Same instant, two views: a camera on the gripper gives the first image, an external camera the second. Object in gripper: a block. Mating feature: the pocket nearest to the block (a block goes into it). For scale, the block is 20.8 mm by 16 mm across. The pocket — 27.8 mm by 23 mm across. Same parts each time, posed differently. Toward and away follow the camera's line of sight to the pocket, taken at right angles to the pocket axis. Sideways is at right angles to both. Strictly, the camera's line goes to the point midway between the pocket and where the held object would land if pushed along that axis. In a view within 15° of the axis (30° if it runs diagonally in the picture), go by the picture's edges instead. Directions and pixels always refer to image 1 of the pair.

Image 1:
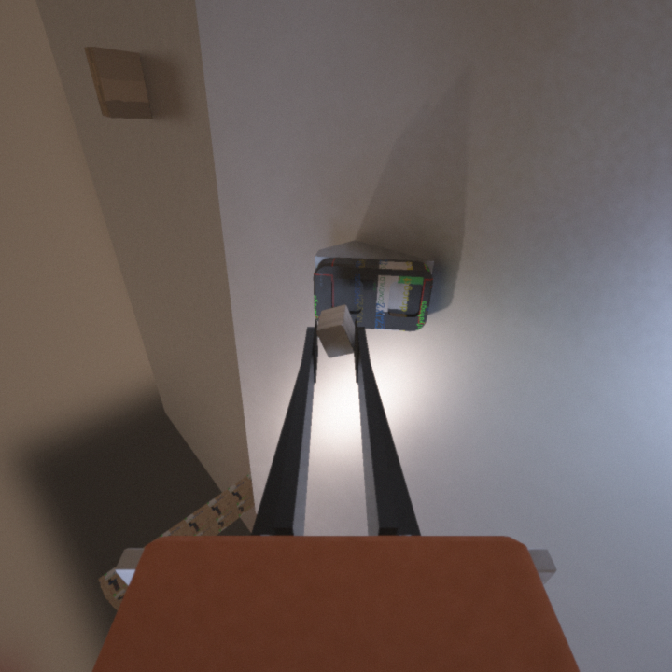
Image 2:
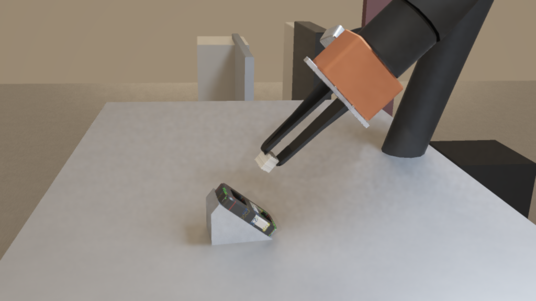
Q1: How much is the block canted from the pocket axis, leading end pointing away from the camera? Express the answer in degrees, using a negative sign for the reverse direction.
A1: -6
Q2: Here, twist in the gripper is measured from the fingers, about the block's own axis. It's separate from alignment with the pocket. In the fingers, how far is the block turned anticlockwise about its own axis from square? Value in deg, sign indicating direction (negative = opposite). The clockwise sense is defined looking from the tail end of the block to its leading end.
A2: 21
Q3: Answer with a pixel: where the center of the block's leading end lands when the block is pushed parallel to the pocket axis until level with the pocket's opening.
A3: [346, 289]
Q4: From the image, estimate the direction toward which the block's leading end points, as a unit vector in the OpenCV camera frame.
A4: [0.12, -0.59, 0.80]

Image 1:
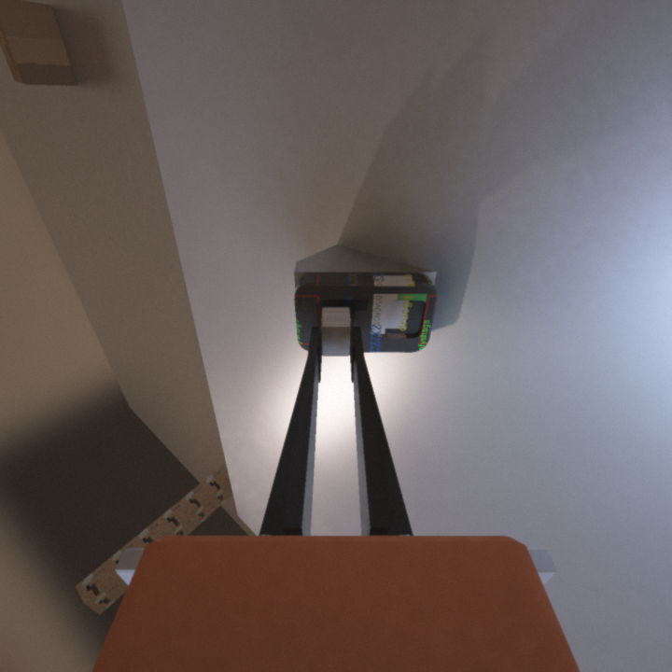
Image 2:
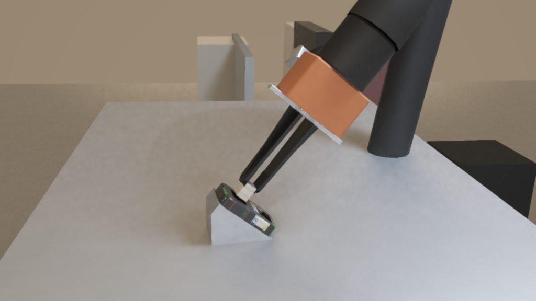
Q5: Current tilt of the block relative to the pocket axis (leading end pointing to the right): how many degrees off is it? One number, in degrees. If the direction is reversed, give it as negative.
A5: 0
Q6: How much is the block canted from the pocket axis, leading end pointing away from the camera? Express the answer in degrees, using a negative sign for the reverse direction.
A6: 0
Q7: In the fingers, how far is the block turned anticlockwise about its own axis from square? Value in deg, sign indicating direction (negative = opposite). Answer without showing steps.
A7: 0
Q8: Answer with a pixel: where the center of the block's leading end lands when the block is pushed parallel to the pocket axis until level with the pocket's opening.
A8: [336, 319]
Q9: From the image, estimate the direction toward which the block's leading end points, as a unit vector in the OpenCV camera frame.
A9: [0.00, -0.57, 0.82]

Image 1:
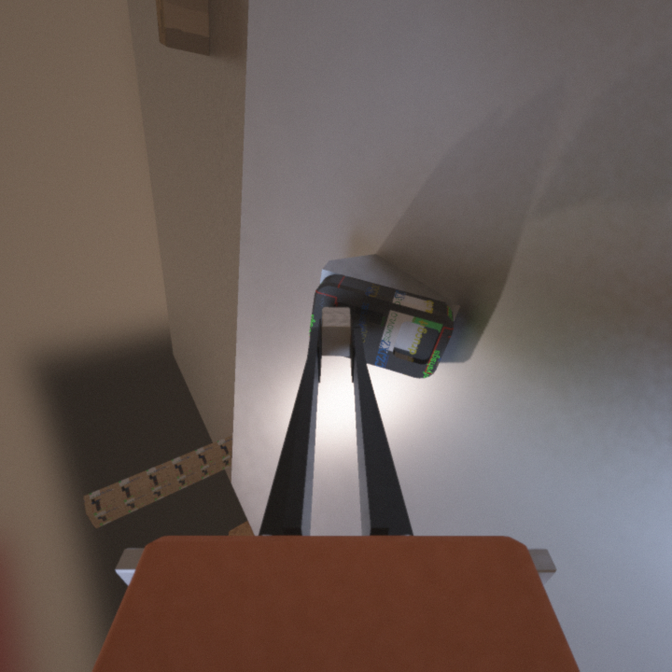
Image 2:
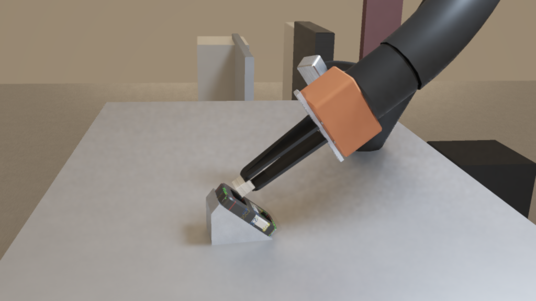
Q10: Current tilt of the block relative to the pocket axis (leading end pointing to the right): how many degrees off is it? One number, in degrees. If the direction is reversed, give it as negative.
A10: -15
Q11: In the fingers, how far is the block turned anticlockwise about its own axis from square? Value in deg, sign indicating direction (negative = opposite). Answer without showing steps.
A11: -1
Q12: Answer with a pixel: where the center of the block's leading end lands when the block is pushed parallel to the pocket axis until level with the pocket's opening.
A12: [338, 317]
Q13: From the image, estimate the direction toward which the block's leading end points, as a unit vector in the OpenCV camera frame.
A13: [0.00, -0.57, 0.82]
